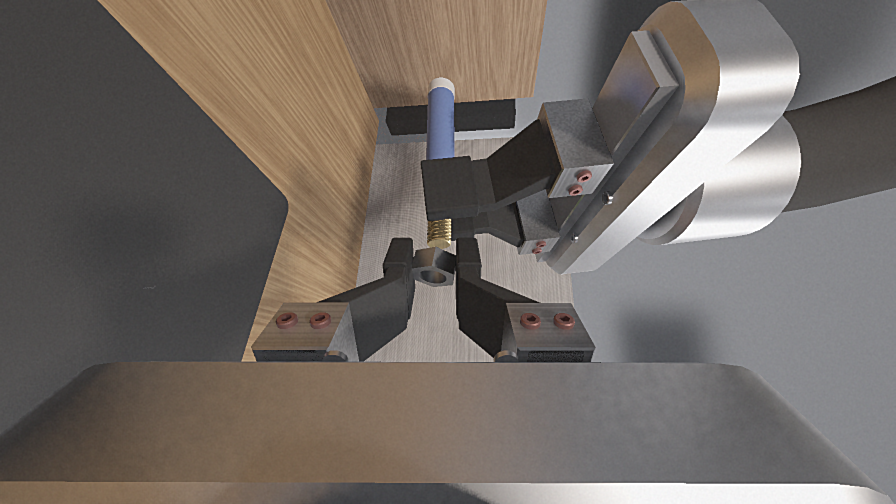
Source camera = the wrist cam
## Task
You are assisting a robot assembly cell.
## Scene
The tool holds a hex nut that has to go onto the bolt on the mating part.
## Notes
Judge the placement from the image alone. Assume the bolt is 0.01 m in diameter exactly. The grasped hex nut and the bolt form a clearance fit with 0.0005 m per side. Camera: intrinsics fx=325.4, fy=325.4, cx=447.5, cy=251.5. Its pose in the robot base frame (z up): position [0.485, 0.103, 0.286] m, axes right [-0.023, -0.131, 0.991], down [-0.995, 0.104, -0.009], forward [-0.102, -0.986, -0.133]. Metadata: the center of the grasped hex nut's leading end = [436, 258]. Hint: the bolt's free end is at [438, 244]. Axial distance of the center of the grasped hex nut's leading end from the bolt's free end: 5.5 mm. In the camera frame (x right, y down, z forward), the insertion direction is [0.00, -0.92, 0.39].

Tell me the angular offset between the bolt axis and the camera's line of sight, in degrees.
66°
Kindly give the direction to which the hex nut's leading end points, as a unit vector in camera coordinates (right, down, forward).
[0.15, -0.85, 0.51]
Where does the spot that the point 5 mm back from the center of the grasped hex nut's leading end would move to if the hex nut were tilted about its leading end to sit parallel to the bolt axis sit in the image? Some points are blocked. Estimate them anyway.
[436, 270]
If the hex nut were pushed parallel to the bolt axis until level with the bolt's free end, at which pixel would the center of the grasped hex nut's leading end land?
[436, 245]
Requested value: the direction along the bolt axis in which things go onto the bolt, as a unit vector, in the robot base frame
[0.88, -0.48, -0.04]
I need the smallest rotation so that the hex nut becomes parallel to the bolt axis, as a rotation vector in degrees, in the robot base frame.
[4, 7, 9]
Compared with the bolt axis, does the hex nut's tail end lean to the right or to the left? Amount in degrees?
Left, 9°
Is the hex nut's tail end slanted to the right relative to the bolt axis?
No
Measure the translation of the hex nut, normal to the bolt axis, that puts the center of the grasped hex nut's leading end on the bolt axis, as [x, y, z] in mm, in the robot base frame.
[0.5, 0.8, 1.0]
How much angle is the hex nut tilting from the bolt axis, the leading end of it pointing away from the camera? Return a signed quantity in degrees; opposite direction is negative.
8
